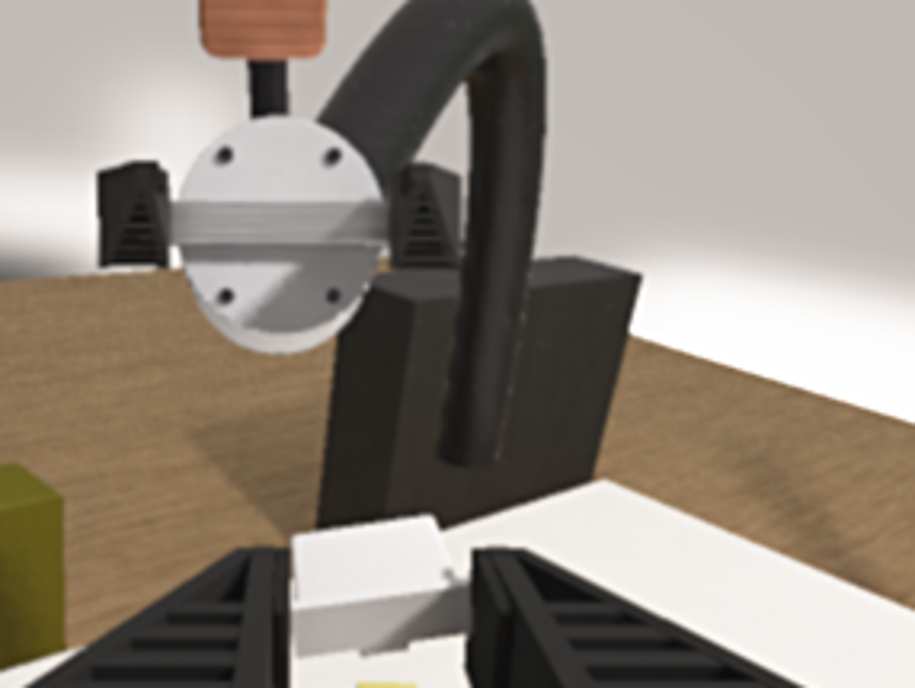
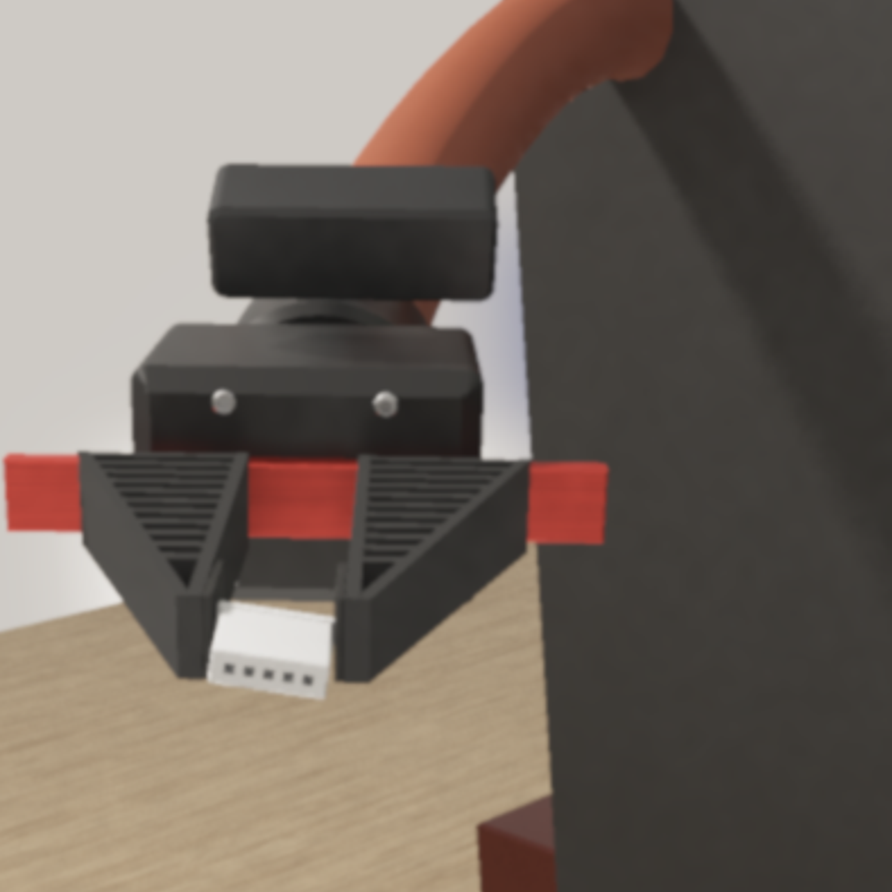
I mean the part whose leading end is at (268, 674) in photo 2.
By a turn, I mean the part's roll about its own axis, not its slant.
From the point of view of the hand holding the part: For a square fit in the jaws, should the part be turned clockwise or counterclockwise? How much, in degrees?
clockwise, 8°

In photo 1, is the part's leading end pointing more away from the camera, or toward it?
away

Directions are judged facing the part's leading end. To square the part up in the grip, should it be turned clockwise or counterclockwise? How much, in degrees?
counterclockwise, 8°
